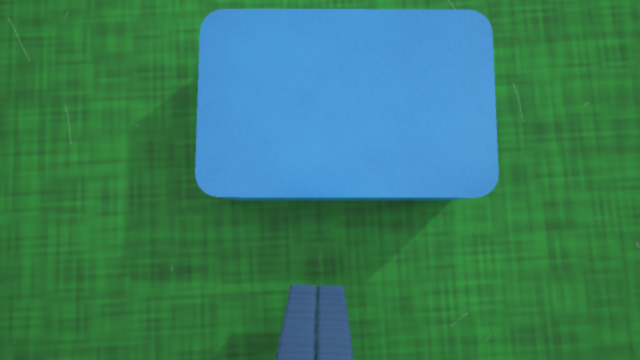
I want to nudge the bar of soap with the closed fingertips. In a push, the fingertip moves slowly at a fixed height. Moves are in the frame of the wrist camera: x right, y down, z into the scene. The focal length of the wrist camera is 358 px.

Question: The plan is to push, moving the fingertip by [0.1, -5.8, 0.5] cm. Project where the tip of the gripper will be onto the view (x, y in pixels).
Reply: [319, 119]

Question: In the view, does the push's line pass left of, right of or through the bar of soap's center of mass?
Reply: Left of it

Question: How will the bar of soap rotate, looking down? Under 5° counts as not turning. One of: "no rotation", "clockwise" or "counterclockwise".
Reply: clockwise

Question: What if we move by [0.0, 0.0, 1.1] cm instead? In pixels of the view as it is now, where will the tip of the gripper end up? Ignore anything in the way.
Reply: [316, 289]

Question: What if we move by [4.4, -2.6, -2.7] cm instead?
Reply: [502, 230]
